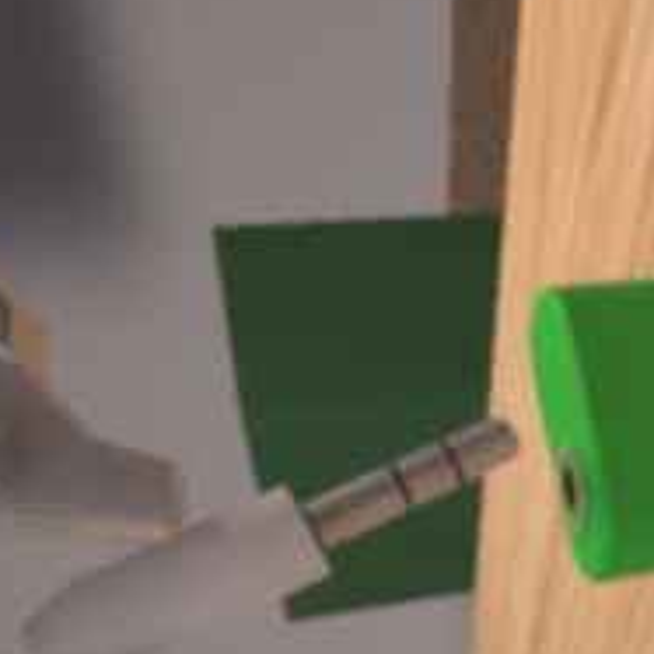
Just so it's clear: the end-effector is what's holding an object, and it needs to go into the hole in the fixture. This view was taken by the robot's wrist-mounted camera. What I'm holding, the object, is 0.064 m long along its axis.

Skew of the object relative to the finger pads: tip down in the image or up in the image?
up
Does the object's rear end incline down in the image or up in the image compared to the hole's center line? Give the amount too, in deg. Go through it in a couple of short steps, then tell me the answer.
Tip at [512, 434]
50 mm back along its center line: [156, 600]
If it were straight, that would be at [113, 482]
The difference has a component of 122.2 px down in the image
At about 8.17 px/mm, that's 122.2 / 8.17 = 15.0 mm
Its rear end leans asin(15.0 / 50) = 17° that way, so its tip points up in the image
So: down, 17°
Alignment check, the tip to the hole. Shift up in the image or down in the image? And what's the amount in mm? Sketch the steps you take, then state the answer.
Tip at [512, 434], hole at [569, 487]
Gap along the axis ≈ 8.4 mm
Pushed straight in, it lands at [571, 427]
Its miss has a component of 59.8 px up in the image
Scale that way ≈ 7.03 px/mm
Offset = 59.8 / 7.03 = 8.5 mm
So: down, 8.5 mm
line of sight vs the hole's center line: 76°
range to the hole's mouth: 15.2 cm
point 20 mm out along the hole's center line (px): [433, 507]
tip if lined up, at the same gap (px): [513, 495]
